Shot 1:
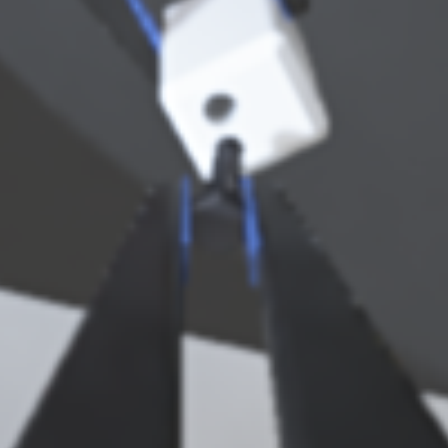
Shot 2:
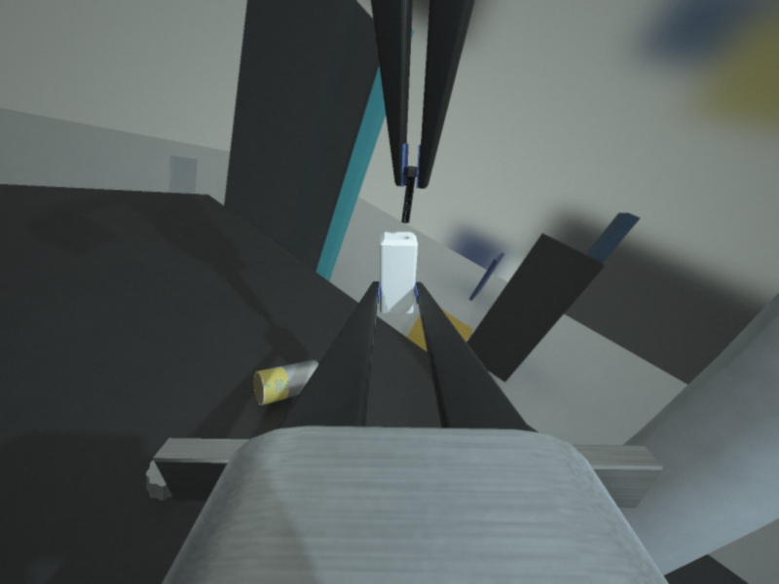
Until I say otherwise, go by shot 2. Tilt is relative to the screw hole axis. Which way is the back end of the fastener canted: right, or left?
It's canted right.

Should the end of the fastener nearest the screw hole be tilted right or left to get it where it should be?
right

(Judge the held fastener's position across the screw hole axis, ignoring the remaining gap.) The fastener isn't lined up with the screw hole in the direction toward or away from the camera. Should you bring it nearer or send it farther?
Nearer

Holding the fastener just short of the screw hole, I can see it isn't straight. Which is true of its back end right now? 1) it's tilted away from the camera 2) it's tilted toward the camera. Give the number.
2

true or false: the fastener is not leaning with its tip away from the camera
false

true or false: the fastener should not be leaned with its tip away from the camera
true
